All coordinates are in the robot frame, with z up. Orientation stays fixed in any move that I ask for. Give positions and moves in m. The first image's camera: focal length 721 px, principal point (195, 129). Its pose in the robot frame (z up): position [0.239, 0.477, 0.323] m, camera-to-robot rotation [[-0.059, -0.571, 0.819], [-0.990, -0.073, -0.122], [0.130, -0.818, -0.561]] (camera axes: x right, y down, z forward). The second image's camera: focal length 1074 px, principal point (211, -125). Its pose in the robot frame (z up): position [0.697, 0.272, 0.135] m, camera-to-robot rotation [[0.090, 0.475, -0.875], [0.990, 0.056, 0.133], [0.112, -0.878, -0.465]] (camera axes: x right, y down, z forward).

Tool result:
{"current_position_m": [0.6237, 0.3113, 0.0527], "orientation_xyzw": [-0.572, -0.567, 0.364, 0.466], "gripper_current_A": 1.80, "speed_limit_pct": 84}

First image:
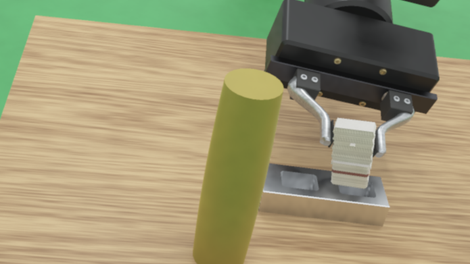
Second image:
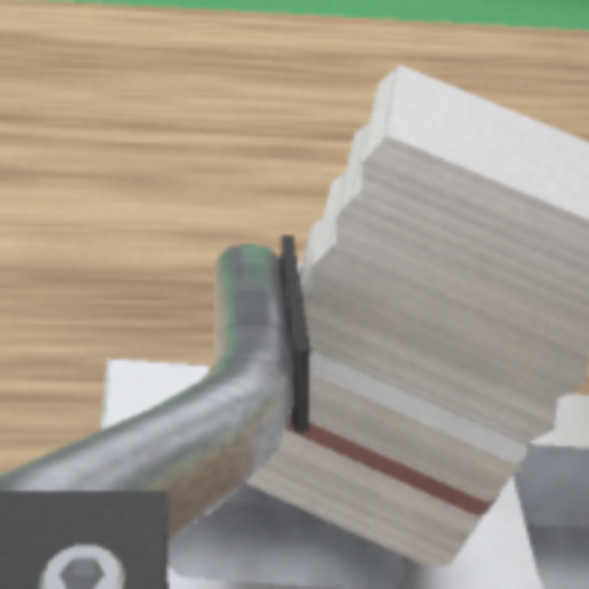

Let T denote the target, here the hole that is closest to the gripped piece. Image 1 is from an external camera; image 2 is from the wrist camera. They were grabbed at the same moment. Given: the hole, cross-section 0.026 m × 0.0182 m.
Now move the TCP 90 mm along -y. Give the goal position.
[0.6237, 0.2213, 0.0527]
